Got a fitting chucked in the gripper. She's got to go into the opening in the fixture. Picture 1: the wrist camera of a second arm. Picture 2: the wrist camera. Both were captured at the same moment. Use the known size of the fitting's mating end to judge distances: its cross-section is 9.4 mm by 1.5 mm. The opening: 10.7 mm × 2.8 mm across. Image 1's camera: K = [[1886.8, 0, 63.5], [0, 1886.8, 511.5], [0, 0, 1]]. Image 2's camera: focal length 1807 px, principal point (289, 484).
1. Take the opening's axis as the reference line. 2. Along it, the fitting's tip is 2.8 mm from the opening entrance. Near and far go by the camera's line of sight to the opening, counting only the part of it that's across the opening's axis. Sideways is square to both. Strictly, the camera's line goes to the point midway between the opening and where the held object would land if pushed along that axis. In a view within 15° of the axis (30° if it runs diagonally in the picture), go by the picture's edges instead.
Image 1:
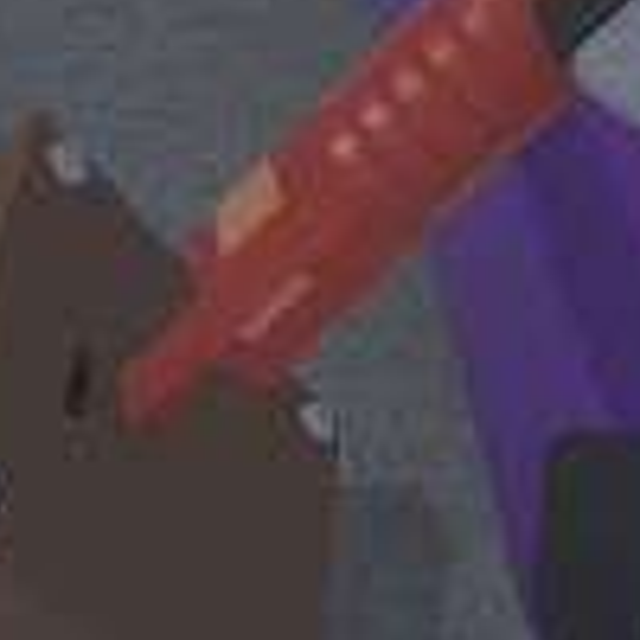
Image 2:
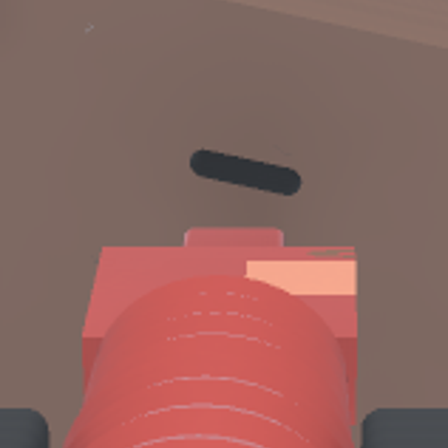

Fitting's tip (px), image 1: (128, 402)
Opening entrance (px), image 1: (78, 384)
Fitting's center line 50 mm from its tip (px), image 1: (456, 86)
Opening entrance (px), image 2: (245, 172)
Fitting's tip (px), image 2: (234, 235)
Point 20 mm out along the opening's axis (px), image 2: (206, 260)
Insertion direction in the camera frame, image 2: [0.15, -0.52, 0.84]
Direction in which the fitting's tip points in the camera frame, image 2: [0.00, -0.41, 0.91]
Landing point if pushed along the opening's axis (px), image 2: (239, 223)
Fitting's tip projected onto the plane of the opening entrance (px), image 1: (110, 413)

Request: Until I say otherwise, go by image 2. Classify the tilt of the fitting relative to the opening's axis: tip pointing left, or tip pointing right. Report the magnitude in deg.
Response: Left, 5°

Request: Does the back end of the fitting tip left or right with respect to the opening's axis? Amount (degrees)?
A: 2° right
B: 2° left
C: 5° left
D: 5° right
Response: D

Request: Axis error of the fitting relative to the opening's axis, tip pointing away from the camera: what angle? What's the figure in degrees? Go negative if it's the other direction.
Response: 10

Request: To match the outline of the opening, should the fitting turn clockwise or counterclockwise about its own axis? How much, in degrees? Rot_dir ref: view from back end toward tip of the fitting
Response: Clockwise, 10°

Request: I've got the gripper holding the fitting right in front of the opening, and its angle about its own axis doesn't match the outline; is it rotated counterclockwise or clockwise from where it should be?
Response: It's rotated 10° counterclockwise from where it should be.

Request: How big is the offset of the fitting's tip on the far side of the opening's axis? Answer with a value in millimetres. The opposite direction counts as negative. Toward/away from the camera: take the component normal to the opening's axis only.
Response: 5.1

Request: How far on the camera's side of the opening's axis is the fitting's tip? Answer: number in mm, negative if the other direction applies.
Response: -5.1

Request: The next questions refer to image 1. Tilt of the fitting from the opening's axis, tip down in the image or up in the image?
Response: Down

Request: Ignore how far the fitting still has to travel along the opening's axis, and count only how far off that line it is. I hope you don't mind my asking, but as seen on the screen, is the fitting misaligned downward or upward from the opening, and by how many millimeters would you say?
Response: Downward, 4.6 mm
